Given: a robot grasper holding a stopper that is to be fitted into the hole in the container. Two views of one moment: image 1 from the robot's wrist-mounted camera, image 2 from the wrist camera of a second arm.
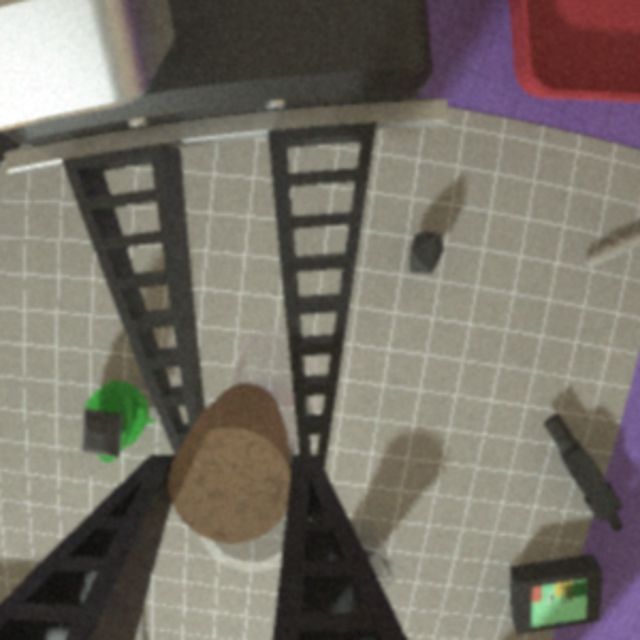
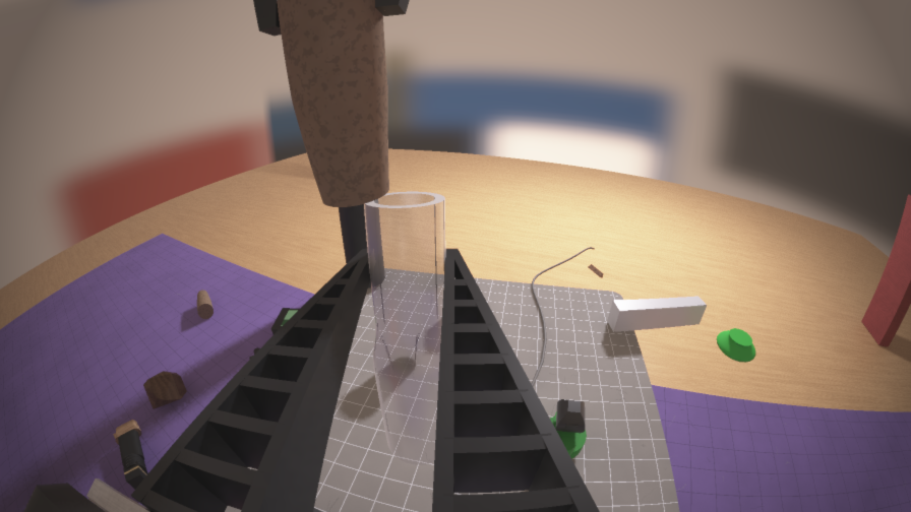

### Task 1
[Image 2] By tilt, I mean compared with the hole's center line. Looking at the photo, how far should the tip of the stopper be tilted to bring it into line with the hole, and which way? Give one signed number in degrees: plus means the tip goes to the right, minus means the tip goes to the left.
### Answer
-5°
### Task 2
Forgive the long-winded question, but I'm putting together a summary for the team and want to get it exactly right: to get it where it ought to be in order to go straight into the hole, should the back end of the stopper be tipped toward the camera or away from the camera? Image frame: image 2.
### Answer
Away
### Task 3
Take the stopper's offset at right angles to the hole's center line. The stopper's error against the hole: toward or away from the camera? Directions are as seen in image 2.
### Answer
Toward
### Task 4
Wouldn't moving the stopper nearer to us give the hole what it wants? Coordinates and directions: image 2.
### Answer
No
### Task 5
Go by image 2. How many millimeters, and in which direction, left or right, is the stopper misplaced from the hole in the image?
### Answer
13.1 mm, left
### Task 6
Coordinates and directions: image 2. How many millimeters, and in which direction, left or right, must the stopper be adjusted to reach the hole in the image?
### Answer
13.1 mm, right
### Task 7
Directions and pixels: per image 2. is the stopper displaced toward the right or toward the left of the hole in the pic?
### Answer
toward the left
